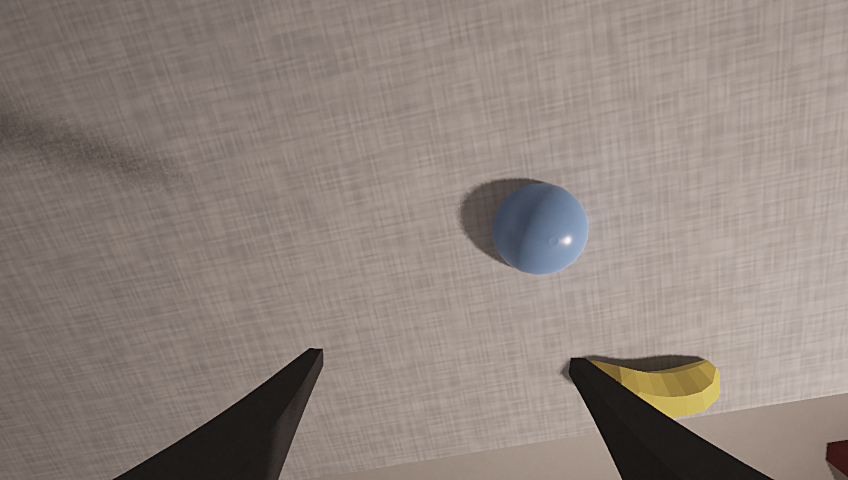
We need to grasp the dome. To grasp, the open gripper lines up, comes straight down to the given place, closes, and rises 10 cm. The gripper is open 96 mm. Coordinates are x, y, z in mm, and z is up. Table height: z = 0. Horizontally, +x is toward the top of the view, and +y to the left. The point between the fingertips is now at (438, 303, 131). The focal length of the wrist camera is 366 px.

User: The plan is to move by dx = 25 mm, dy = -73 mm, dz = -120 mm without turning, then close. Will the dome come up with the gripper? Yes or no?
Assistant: Yes

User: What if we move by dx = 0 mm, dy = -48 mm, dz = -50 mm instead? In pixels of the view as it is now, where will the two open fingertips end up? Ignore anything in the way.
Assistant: (442, 301) and (626, 308)

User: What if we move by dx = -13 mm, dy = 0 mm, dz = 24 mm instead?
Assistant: (306, 430) and (591, 441)

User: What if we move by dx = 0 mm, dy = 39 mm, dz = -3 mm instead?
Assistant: (228, 350) and (468, 359)

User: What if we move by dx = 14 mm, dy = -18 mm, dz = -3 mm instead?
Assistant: (370, 318) and (618, 327)
